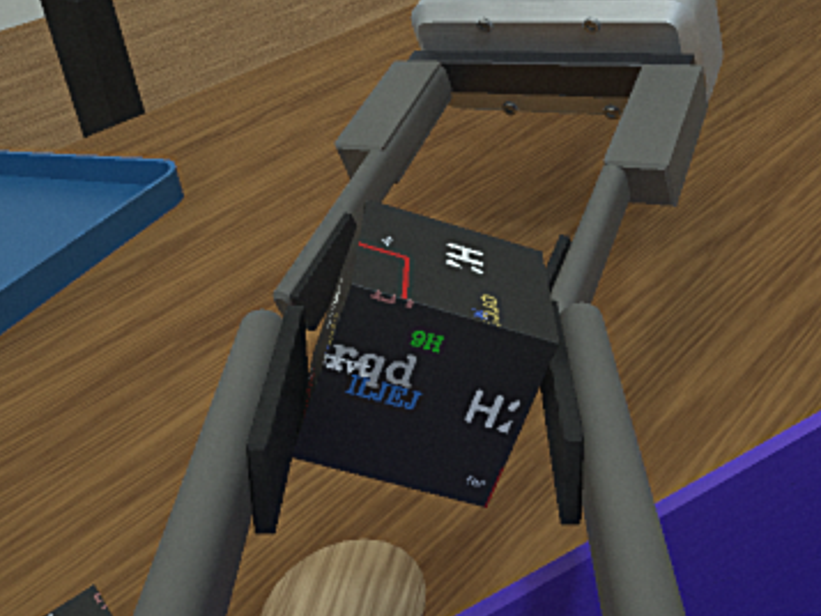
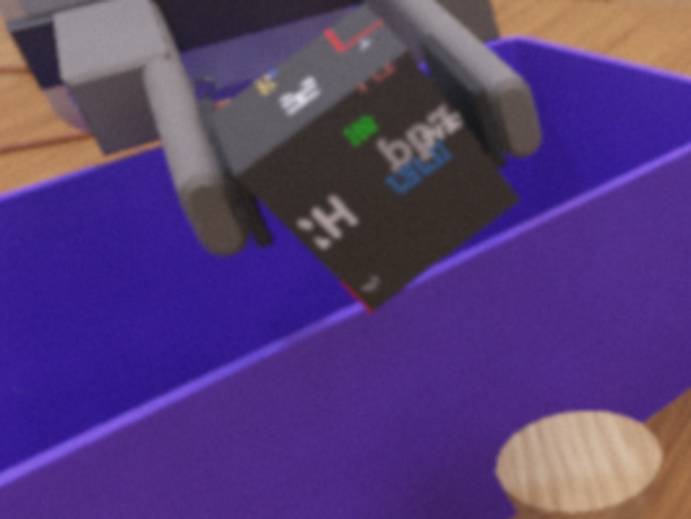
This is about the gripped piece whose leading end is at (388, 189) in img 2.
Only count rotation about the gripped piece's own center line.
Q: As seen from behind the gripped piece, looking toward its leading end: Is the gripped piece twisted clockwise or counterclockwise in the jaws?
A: clockwise

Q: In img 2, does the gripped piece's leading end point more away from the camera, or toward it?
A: toward
